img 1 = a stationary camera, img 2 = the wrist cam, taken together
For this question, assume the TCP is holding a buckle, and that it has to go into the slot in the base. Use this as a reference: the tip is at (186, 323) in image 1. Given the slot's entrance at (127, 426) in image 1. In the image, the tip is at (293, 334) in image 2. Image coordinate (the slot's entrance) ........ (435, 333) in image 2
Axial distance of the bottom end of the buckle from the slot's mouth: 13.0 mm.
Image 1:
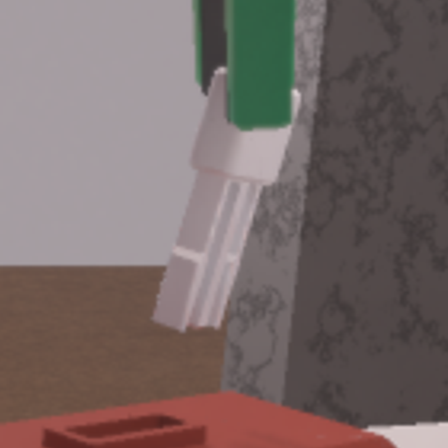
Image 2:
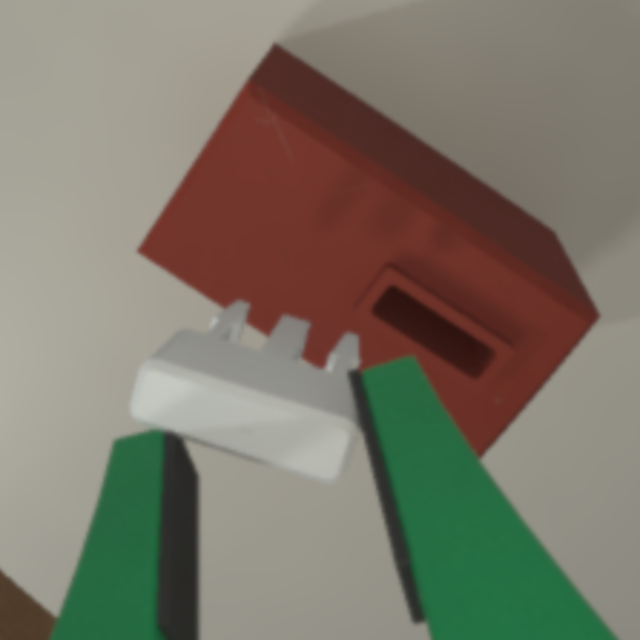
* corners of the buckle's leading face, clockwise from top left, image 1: (151, 320), (191, 316), (219, 327), (181, 330)
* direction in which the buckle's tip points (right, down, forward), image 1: [-0.29, 0.96, 0.06]

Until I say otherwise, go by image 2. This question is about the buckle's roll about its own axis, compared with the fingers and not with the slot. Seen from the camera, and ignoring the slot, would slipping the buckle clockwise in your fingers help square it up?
No
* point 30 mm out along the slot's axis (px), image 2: (446, 422)
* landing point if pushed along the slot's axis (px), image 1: (178, 400)

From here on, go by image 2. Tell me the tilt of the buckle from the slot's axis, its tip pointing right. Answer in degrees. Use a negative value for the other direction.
3

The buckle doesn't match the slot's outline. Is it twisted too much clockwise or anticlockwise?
anticlockwise
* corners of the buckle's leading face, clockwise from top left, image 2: (236, 299), (359, 336), (349, 368), (228, 331)
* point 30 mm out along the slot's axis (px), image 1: (147, 234)
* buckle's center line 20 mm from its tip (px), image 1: (221, 209)
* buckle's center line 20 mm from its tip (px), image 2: (272, 370)

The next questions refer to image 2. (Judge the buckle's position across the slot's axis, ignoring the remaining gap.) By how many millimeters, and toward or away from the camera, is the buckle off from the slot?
5.6 mm toward the camera.

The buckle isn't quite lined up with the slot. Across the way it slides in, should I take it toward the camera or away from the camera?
away
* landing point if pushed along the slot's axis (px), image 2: (299, 301)

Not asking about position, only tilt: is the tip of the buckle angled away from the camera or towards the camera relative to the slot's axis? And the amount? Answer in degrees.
11° away

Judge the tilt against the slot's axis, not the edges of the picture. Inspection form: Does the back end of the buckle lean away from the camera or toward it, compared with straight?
The back end leans 11° toward the camera.

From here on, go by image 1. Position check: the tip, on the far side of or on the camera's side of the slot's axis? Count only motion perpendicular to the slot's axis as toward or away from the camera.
far side

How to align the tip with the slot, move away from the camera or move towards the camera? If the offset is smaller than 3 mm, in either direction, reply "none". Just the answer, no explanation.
towards
